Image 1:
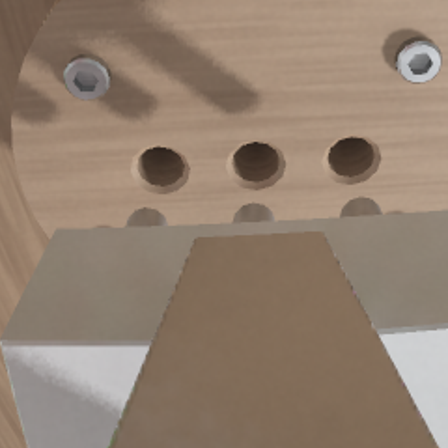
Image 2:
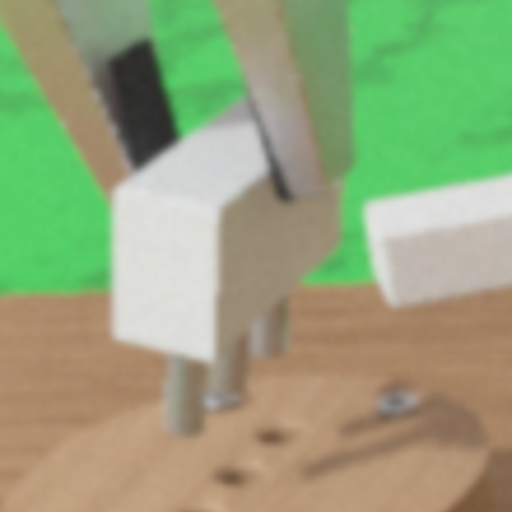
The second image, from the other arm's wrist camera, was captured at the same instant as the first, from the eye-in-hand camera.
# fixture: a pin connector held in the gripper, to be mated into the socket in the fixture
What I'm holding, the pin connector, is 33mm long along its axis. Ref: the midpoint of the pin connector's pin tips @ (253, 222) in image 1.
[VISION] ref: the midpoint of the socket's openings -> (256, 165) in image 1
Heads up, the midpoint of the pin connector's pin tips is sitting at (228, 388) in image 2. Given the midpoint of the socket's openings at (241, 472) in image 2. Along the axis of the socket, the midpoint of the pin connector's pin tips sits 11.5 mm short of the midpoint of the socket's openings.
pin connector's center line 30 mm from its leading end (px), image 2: (236, 166)
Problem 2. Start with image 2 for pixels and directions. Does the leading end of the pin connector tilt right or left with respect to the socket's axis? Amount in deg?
left, 11°
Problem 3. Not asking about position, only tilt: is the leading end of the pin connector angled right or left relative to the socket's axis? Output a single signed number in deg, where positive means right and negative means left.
-11
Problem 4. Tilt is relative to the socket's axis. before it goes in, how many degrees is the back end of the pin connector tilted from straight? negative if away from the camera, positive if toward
+6°
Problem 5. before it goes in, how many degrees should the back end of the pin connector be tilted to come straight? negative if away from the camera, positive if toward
-6°
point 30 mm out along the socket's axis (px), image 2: (201, 252)
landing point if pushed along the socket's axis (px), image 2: (243, 471)
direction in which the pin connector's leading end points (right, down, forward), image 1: [0.00, -0.29, 0.96]
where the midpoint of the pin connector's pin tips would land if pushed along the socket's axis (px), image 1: (251, 165)
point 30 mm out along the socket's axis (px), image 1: (264, 342)
